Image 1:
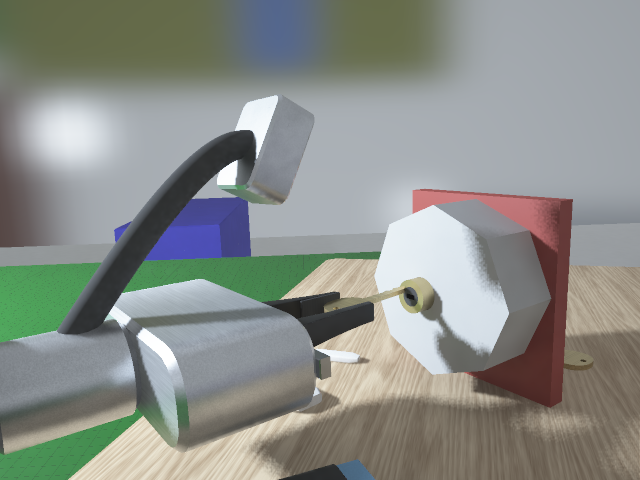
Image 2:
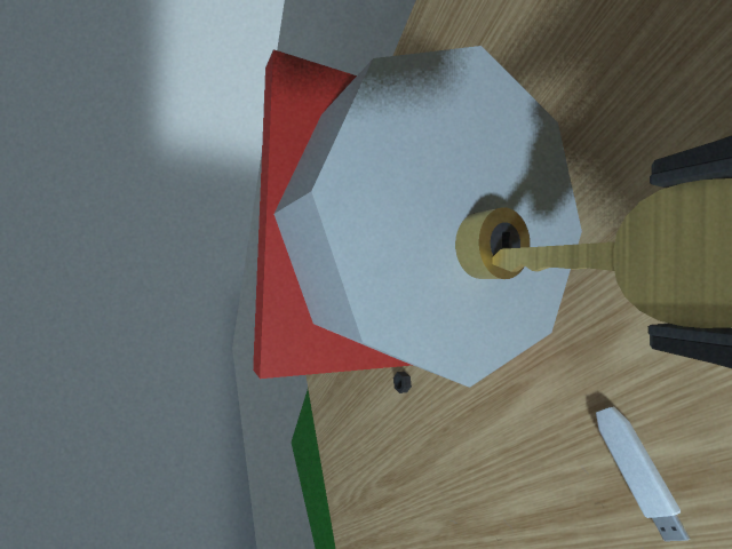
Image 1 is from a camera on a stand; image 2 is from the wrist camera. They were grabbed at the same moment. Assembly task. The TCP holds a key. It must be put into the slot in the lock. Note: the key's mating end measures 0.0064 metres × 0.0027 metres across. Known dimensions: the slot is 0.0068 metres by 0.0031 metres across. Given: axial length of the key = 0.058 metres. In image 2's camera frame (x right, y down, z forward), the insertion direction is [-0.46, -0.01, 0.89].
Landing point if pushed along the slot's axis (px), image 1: [404, 288]
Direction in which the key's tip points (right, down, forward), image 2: [-0.51, -0.01, 0.86]
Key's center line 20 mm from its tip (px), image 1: [380, 296]
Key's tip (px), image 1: [404, 288]
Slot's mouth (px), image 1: [410, 296]

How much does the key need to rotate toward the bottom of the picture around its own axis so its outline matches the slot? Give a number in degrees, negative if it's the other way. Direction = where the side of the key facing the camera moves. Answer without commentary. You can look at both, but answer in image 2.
-2

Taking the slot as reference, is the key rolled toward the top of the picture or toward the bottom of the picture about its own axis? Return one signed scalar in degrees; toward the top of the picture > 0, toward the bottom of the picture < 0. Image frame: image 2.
-2
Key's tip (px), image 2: [495, 261]
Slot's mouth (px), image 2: [505, 243]

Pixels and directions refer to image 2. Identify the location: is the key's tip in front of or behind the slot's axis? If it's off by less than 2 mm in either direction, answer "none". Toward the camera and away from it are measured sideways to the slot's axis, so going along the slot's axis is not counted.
In front

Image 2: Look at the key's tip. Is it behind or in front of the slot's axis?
In front
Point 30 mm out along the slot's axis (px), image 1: [374, 306]
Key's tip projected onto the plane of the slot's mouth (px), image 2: [495, 261]
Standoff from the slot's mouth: 0.2 mm

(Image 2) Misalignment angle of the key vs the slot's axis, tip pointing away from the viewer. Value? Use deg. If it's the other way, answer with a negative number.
-3

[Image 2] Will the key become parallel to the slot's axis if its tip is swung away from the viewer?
Yes
